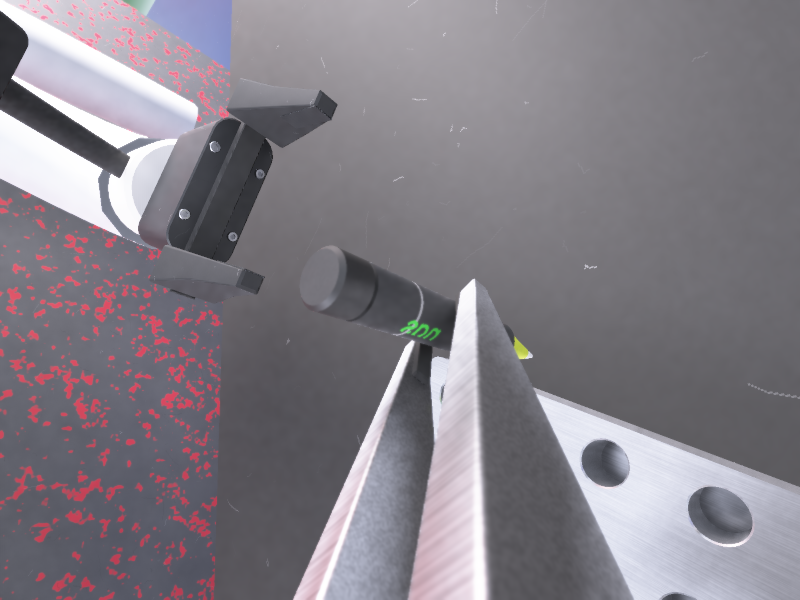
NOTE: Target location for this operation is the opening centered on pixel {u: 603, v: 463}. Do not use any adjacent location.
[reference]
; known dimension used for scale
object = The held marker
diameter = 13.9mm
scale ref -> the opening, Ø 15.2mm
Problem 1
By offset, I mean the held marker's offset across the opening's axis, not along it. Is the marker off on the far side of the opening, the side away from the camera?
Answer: Yes

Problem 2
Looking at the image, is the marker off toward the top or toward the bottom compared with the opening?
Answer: It's off toward the top of the image.

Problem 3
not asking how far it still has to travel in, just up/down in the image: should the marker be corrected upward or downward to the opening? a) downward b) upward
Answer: a

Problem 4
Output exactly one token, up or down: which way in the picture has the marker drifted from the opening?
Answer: up
